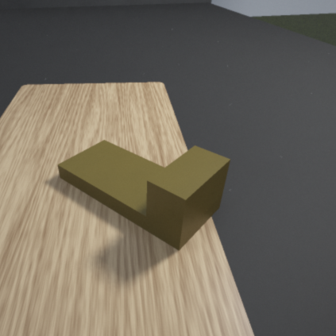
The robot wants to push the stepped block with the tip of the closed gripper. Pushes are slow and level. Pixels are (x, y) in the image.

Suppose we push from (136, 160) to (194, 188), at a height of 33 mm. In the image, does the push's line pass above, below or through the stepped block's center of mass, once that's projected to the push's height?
Through it

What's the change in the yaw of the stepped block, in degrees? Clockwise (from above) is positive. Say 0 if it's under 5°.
0
